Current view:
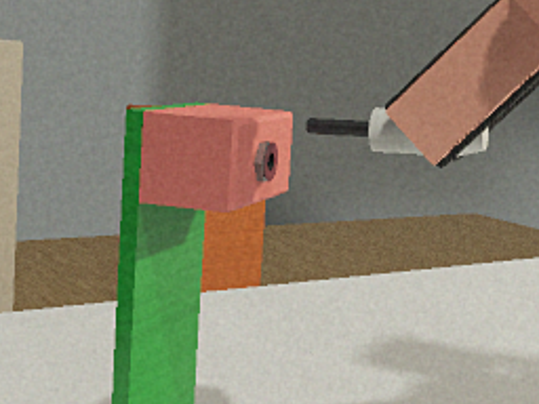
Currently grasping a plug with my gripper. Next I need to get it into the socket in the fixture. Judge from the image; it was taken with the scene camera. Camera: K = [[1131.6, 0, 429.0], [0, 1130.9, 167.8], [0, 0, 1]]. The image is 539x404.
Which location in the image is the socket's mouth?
(270, 162)
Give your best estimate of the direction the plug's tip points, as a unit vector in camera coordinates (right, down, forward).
[-0.97, -0.06, 0.25]
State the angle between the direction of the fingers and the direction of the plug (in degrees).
45°
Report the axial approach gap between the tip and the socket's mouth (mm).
7.7 mm
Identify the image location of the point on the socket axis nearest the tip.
(299, 165)
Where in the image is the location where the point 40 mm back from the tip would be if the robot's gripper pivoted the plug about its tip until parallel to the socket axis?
(462, 141)
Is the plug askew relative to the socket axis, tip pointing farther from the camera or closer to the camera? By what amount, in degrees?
Farther, 3°
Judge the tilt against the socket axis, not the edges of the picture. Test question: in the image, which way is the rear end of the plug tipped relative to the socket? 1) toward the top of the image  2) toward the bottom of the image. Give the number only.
1
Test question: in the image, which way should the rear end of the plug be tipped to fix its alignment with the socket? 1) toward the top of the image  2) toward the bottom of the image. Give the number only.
2
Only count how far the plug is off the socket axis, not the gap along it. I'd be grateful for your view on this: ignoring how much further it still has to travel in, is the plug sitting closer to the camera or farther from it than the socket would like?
farther
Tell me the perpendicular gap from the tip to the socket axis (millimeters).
10.6 mm
